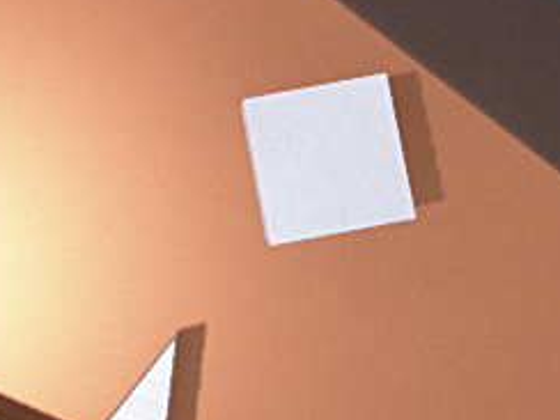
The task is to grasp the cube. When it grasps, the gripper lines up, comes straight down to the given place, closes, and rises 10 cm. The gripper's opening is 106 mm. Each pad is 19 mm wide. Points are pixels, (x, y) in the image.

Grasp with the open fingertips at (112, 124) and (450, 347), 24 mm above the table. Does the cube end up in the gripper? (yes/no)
no
